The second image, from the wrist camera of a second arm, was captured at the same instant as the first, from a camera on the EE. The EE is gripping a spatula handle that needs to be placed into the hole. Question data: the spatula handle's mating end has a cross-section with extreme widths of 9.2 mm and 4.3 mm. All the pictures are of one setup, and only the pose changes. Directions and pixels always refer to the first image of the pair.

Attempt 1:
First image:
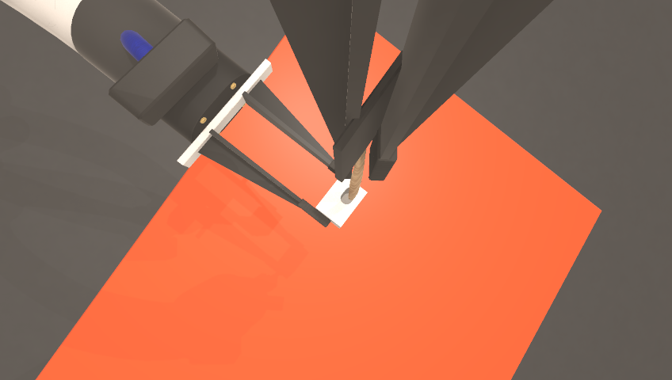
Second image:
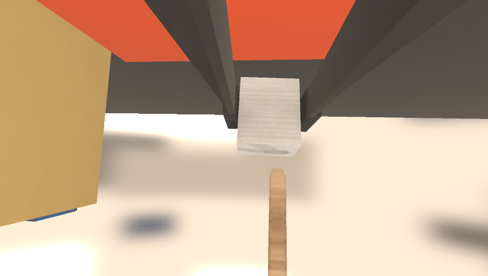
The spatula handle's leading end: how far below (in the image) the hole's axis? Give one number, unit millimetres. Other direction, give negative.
0.9
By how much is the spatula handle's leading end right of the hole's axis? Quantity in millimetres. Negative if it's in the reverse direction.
2.7
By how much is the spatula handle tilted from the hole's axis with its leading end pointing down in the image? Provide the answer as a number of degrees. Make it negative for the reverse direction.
1
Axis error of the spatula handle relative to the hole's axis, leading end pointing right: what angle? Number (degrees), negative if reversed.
2
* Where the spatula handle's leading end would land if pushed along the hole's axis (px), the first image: (352, 196)
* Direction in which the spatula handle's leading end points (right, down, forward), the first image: [0.03, 0.17, 0.99]

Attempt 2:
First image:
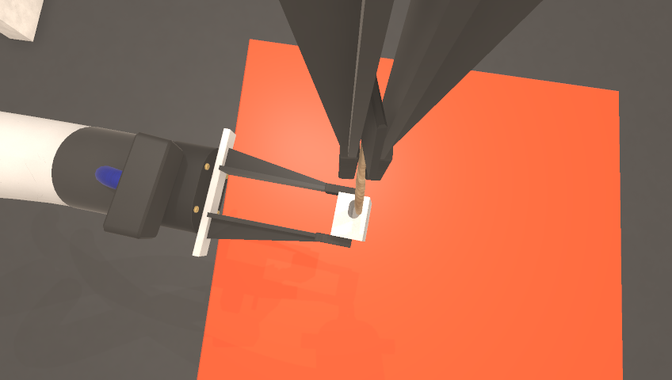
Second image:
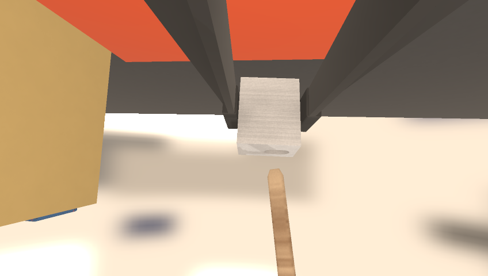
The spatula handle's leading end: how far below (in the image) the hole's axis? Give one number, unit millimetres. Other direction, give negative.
1.5
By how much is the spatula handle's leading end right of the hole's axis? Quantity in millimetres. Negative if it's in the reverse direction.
3.3
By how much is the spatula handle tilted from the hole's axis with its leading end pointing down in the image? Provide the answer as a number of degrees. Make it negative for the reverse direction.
7
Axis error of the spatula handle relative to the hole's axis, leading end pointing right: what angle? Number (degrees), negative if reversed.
-6
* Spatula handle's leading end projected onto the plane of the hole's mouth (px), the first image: (359, 210)
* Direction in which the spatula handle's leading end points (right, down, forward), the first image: [0.05, 0.28, 0.96]
